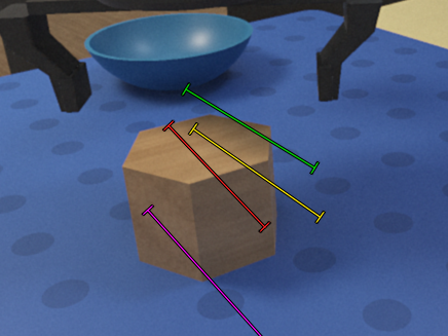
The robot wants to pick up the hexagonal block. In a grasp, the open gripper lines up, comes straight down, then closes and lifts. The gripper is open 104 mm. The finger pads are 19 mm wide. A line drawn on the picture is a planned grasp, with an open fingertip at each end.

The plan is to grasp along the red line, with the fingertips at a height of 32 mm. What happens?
It's held firmly, and lifts cleanly.
